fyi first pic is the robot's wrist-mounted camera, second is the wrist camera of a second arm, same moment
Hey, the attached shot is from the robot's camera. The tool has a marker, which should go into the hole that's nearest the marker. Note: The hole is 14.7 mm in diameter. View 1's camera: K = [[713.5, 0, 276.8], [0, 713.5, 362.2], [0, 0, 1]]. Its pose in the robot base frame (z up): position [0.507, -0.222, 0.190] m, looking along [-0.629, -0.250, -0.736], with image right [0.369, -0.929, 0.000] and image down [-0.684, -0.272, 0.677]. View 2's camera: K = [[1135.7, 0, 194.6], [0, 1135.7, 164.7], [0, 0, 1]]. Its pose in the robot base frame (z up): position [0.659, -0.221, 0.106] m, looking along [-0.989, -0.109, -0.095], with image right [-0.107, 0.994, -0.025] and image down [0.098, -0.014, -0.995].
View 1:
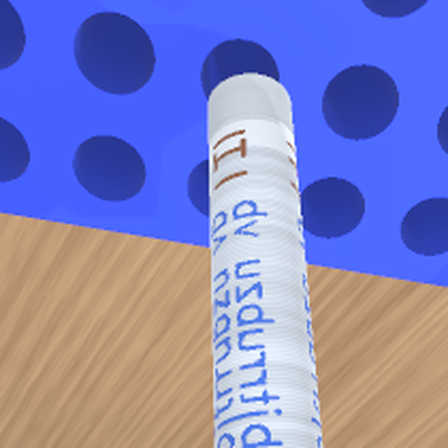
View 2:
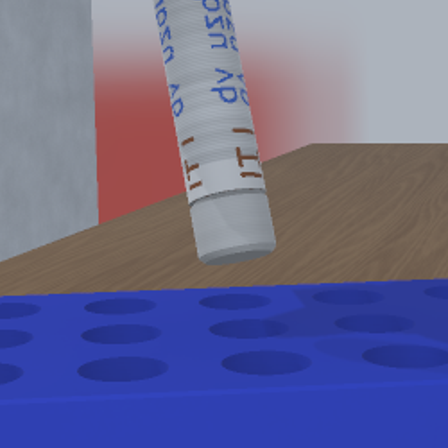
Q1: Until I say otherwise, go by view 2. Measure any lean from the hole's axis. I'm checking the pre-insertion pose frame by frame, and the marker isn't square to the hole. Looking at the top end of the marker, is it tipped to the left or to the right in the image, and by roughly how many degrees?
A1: To the left, about 9°
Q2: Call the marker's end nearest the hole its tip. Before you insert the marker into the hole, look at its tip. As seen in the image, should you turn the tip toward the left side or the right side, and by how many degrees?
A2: The left side, 9 degrees
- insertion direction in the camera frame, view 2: [0.02, 1.00, 0.10]
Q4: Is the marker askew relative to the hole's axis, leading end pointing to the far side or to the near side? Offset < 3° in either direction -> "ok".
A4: near side
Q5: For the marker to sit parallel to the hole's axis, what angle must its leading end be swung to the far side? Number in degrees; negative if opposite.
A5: 19
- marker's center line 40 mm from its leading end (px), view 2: [199, 48]
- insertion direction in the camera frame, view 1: [0.00, -0.68, 0.74]
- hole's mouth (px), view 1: [240, 79]
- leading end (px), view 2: [238, 257]
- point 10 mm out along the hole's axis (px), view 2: [248, 274]
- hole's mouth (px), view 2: [249, 328]
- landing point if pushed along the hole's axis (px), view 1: [251, 73]
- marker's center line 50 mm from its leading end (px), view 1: [264, 364]
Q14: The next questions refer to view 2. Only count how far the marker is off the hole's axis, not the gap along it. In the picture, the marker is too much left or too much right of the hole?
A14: Too much left
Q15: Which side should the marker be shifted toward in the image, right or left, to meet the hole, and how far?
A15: Right, 1.6 mm
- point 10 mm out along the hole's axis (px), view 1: [238, 101]
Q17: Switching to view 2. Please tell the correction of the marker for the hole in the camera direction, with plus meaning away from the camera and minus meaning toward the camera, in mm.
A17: +1.7 mm
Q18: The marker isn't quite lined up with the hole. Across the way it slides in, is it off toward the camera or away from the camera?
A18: toward
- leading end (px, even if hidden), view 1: [249, 103]
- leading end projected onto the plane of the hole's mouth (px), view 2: [240, 331]
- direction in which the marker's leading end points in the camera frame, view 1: [-0.06, -0.89, 0.45]
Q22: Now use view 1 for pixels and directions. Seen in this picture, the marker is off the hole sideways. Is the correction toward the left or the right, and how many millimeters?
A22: Toward the left, 1.9 mm
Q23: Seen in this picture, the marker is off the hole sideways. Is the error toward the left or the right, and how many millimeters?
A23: Toward the right, 1.9 mm
